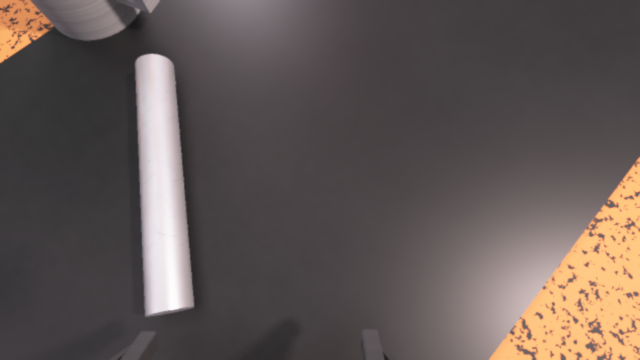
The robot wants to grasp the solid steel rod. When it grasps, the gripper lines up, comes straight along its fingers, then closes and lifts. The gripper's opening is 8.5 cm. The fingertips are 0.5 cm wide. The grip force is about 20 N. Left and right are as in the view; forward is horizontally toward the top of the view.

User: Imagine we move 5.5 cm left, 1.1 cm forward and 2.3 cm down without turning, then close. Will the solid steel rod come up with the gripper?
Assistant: No.
